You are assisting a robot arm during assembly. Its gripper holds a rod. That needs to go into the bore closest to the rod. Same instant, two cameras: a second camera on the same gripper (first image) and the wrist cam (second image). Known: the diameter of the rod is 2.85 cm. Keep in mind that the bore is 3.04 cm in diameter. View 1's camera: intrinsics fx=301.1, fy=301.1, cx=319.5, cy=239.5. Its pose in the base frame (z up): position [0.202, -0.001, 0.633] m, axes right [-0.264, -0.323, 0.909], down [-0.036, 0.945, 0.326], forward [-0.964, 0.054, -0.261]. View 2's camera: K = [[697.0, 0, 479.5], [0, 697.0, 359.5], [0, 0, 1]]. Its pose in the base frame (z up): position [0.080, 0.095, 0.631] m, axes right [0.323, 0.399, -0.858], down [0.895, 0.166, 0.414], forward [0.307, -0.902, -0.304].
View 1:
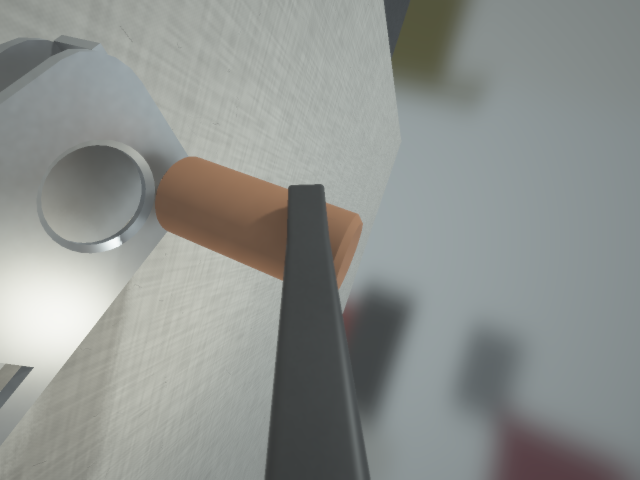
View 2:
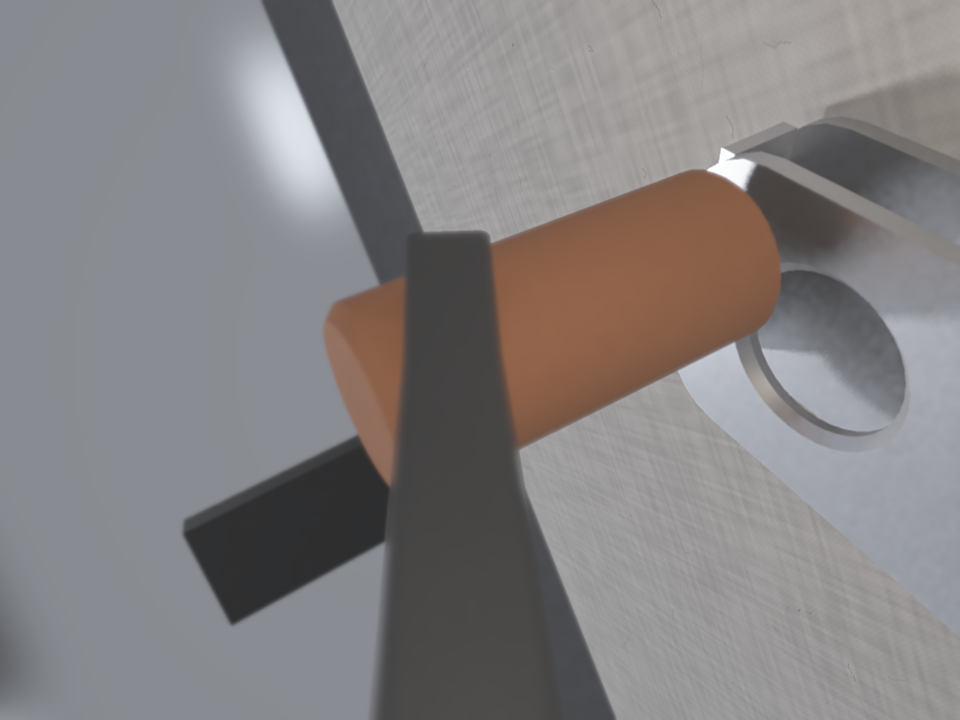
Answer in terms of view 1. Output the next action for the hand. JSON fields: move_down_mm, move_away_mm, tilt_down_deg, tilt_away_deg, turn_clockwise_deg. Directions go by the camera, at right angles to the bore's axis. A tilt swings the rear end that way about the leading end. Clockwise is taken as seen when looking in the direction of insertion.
{"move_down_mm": 10.2, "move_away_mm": -20.3, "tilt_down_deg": -1, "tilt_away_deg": -3, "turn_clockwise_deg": 0}
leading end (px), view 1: [183, 194]
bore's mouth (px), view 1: [106, 198]
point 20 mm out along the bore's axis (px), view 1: [157, 219]
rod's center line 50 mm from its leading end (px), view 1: [309, 243]
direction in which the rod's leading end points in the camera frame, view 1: [-0.91, -0.35, 0.22]
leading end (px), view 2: [718, 252]
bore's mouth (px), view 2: [810, 359]
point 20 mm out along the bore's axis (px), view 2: [720, 412]
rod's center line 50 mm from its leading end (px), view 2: [450, 368]
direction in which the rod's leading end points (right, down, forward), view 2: [0.86, -0.38, 0.34]
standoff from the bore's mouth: 7.0 mm
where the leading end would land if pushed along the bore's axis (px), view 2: [750, 236]
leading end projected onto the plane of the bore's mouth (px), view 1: [167, 188]

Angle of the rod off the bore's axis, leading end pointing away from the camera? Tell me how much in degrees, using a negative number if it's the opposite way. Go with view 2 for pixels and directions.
2
